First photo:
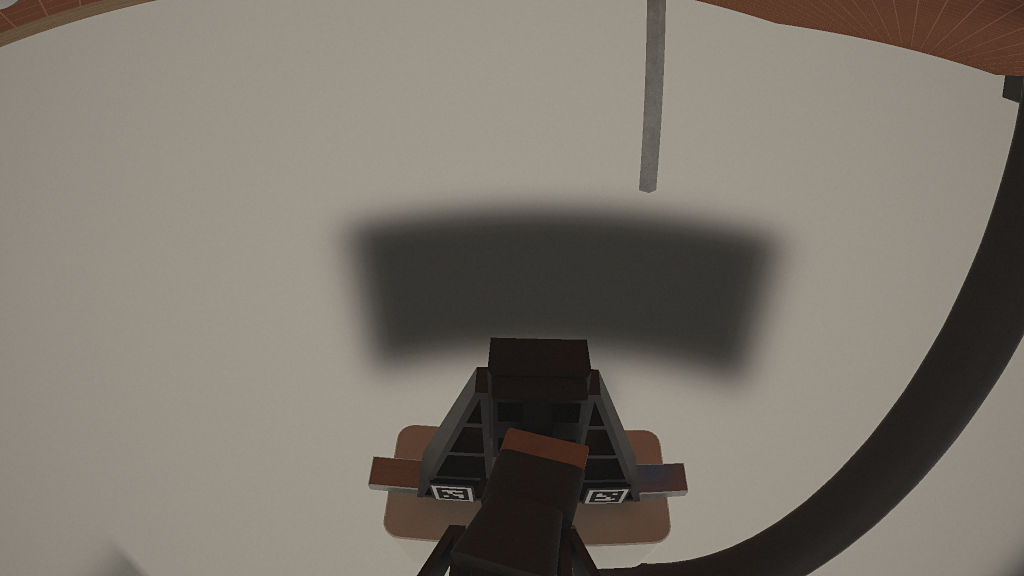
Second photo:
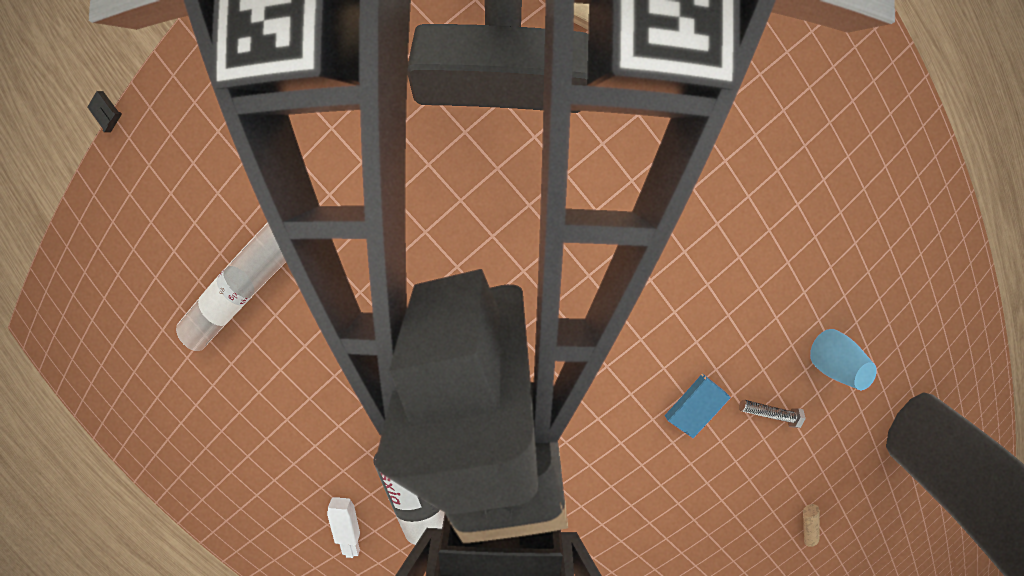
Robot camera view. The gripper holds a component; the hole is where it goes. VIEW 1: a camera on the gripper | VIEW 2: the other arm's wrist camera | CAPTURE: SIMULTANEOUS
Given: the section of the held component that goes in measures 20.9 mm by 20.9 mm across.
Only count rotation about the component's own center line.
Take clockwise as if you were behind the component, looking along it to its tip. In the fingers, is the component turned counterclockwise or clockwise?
Counterclockwise

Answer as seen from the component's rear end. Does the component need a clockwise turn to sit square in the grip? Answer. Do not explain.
Yes

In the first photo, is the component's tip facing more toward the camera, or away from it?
Away
